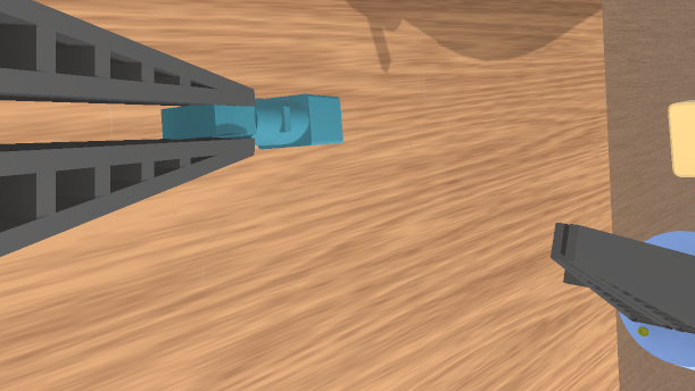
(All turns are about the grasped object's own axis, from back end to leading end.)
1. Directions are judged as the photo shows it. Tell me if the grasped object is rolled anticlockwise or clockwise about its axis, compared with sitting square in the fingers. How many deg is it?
5.1 degrees anticlockwise
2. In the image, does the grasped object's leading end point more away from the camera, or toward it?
Away
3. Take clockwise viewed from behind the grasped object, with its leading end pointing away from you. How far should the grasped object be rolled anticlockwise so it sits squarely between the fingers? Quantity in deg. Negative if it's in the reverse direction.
-5.1
